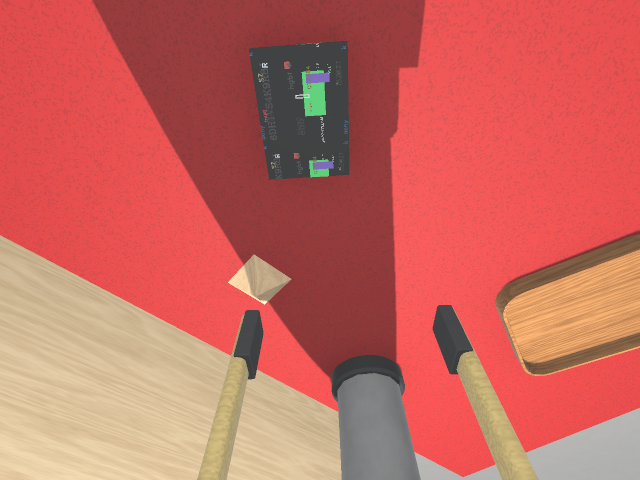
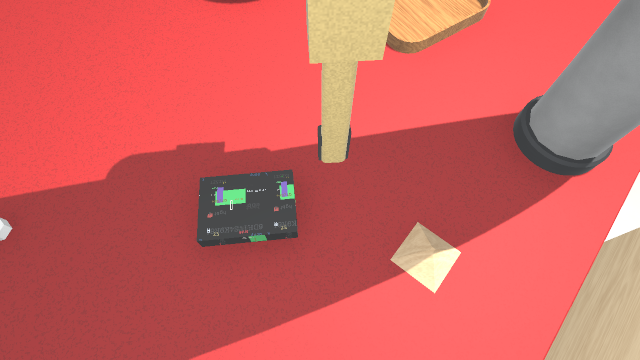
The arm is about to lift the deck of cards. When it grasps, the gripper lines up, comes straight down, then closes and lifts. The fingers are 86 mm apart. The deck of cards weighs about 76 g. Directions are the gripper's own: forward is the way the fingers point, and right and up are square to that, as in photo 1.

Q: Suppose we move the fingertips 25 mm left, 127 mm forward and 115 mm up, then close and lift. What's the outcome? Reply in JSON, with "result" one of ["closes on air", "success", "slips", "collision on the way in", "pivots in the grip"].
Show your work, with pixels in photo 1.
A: Open fingertips: (229, 48) and (362, 43)
Their height above the table: 11 mm
Way in: clear.
The fingers overlap it by 6 mm from their tips.
Width at the pads: 62 mm
Once gripped, the pads press on it head-on.
Weight: about 76 g
Center of mass: (304, 115), 41 mm horizontally from the middle of where it's gripped
The pads can hold that.
Answer: {"result": "success"}

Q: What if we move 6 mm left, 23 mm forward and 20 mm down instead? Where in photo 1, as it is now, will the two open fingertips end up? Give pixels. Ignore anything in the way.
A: (262, 317) and (407, 313)

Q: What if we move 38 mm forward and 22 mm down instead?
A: (275, 300) and (410, 297)

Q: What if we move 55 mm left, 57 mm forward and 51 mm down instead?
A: (208, 314) and (324, 311)

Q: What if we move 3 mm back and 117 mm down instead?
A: (283, 445) and (408, 443)
